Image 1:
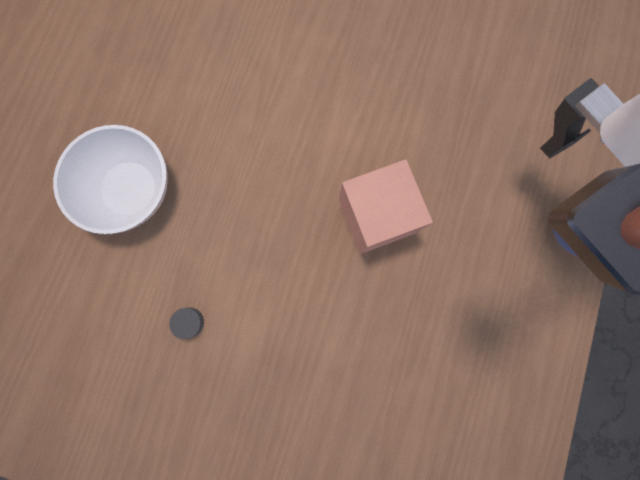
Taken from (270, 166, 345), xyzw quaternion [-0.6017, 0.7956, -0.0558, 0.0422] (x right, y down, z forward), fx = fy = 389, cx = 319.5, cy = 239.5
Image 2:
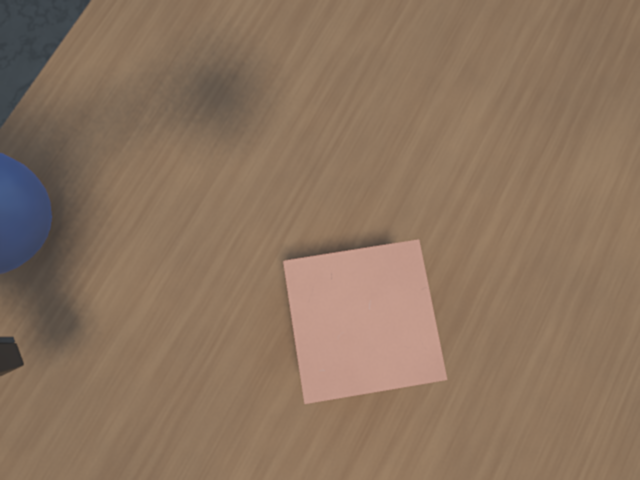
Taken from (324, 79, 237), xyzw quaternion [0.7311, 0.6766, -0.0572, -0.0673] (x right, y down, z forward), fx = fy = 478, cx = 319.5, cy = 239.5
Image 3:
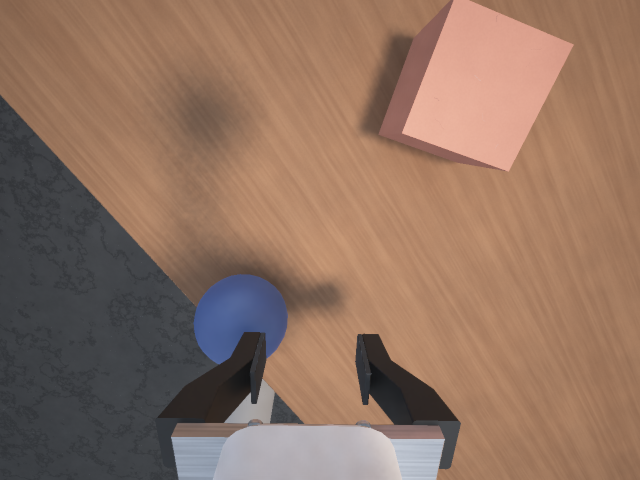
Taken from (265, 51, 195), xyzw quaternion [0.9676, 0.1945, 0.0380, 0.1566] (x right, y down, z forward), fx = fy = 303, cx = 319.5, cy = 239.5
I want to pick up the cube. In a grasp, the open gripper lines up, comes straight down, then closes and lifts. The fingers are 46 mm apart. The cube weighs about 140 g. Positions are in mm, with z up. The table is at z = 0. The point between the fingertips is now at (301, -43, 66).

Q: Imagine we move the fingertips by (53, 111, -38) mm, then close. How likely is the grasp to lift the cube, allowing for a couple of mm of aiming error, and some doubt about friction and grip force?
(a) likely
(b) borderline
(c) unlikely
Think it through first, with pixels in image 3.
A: Open fingertips: (436, 174) and (519, 176)
Their height above the table: 28 mm
Way in: clear.
The fingers overlap it by 26 mm from their tips.
They meet a corner or a slope.
That's too steep for friction to hold.
Answer: c

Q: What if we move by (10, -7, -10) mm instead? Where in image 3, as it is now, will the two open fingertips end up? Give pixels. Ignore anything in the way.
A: (281, 350) and (364, 352)

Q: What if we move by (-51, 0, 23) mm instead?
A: (141, 343) and (252, 345)

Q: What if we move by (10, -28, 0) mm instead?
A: (265, 392) and (350, 394)

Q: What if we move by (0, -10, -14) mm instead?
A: (264, 342) and (345, 344)

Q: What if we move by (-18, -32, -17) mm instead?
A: (223, 359) and (302, 361)

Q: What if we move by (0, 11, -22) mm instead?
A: (278, 306) and (359, 307)

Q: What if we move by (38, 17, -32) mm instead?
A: (342, 310) and (416, 312)
